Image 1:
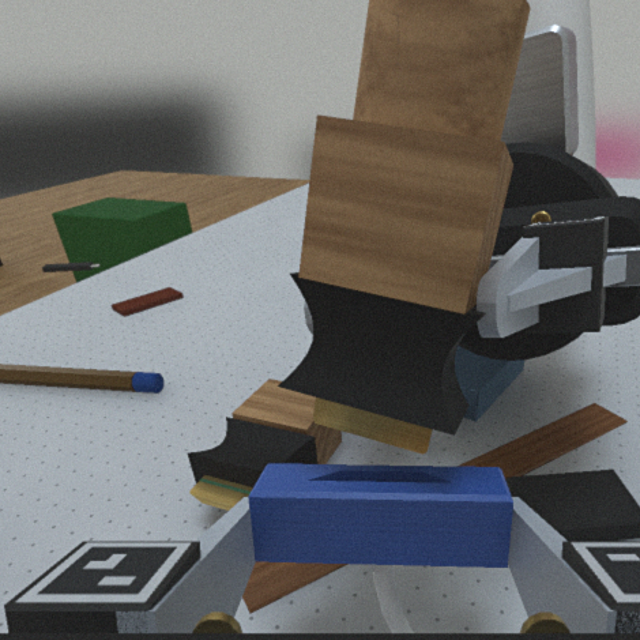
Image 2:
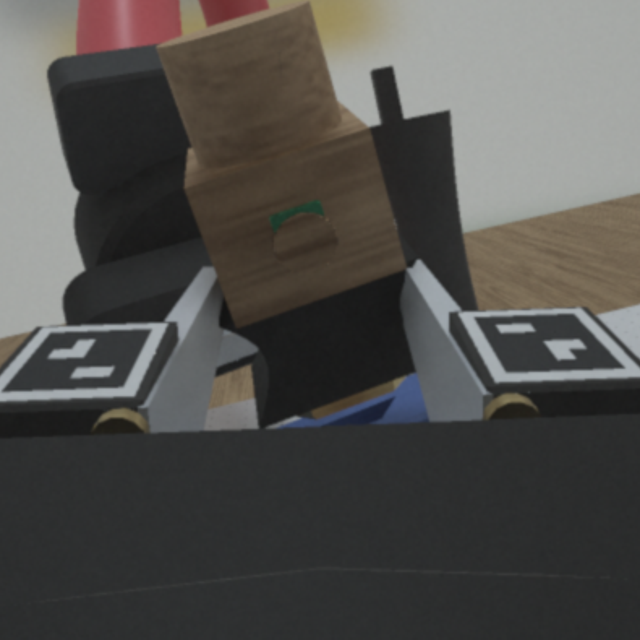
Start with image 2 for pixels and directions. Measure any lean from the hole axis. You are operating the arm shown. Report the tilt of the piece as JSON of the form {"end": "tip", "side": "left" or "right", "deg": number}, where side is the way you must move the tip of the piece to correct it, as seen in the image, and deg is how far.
{"end": "tip", "side": "left", "deg": 9}
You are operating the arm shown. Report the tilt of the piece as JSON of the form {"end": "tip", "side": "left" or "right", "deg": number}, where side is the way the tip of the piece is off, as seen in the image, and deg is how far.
{"end": "tip", "side": "right", "deg": 9}
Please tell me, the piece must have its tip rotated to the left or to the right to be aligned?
To the left.
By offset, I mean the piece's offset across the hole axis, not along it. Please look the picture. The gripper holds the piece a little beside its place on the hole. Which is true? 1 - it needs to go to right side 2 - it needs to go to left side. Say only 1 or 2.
2
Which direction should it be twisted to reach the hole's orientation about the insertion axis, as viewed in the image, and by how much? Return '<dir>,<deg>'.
counterclockwise,14
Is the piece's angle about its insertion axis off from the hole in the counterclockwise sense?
No.
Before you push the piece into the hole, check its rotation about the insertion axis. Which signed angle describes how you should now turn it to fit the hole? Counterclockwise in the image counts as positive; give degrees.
+14°
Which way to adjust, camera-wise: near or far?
Far.
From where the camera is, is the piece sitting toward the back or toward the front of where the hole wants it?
front
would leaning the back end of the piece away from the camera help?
yes
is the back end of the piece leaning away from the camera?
no
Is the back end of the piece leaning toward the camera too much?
Yes
